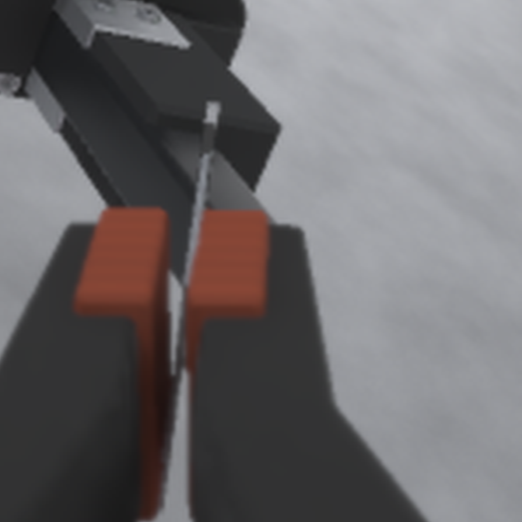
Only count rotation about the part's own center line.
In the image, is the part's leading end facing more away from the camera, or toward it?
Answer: Away
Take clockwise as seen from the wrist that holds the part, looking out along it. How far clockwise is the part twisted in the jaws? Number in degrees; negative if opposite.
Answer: 7
